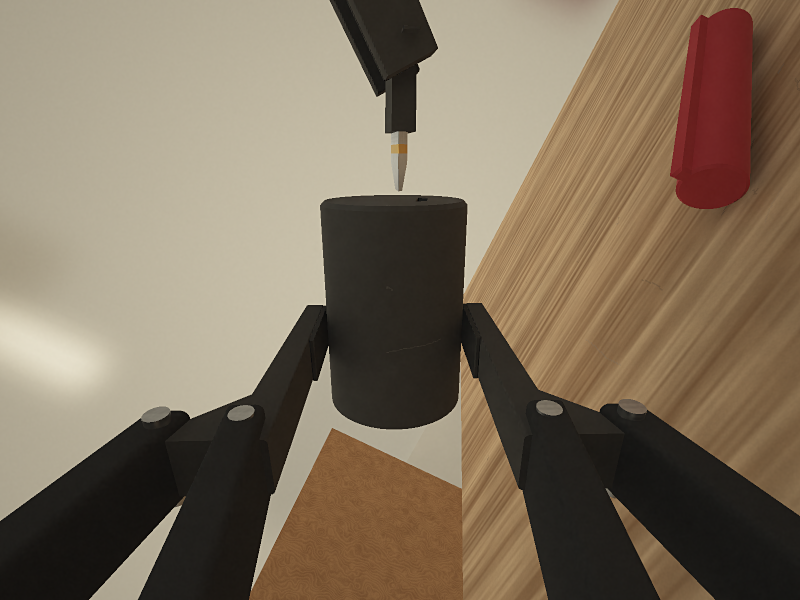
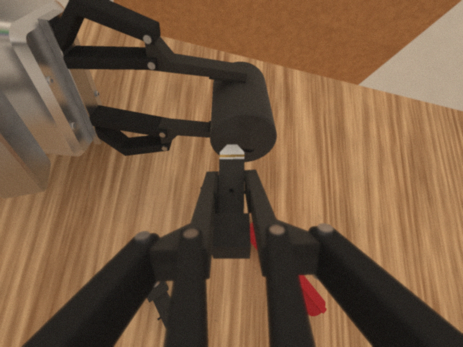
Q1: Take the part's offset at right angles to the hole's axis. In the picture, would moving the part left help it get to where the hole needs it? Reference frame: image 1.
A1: No
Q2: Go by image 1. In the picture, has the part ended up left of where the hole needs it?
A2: Yes
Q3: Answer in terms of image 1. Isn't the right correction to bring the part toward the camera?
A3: No
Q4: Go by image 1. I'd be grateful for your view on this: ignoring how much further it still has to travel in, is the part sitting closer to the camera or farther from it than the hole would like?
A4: closer
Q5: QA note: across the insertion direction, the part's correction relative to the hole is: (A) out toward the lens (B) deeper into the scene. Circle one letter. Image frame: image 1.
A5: B
